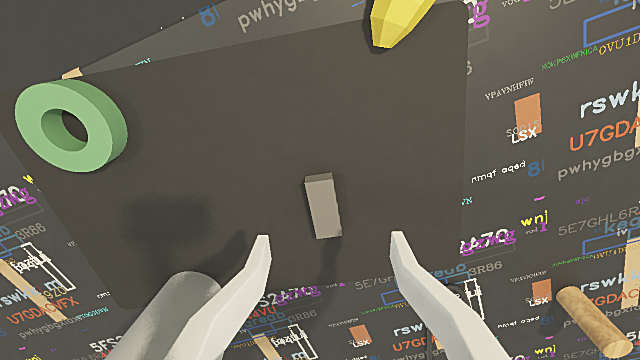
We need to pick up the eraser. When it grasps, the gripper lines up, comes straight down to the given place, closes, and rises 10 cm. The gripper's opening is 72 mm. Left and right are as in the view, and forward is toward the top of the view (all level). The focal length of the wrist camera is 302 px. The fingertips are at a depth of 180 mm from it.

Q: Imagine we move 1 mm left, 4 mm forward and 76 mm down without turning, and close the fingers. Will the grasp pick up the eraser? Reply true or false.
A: true

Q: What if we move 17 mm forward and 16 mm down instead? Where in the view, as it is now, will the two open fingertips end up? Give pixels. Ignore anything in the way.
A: (271, 209) and (388, 206)

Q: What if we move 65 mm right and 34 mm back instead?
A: (374, 290) and (486, 287)

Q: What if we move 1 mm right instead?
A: (271, 247) and (392, 244)

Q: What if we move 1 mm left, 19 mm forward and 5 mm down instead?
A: (266, 217) and (390, 214)

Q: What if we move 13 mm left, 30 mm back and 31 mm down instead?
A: (262, 252) and (360, 249)

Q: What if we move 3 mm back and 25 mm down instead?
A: (276, 227) and (382, 224)

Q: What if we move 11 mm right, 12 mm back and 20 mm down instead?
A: (292, 241) and (399, 239)

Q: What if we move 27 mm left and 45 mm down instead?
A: (243, 207) and (341, 204)
